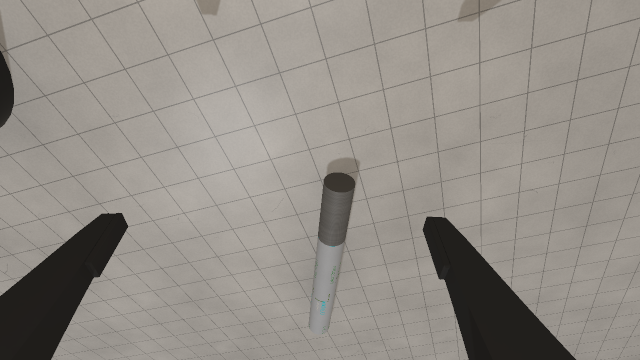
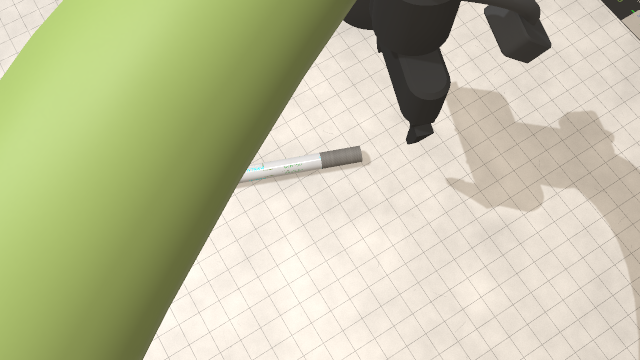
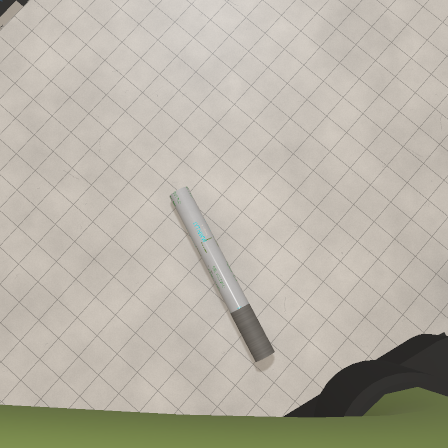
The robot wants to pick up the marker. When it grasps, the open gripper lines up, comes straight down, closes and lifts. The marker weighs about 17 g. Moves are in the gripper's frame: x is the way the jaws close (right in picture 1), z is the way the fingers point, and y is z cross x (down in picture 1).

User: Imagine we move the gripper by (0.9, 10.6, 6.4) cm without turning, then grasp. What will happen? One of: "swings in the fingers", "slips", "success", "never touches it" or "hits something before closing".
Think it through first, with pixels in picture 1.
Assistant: Open fingertips: (236, 264) and (377, 265)
Their height above the table: 0.5 cm
Way in: clear.
The fingers overlap it by 1.1 cm from their tips.
Width at the pads: 1.5 cm
Once gripped, the pads press on it head-on.
Weight: about 17 g
Center of mass: (327, 267), 0.2 cm horizontally from the middle of where it's gripped
The pads can hold that.
Answer: success

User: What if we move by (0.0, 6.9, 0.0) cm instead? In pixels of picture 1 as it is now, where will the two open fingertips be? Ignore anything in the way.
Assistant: (178, 334) and (389, 334)
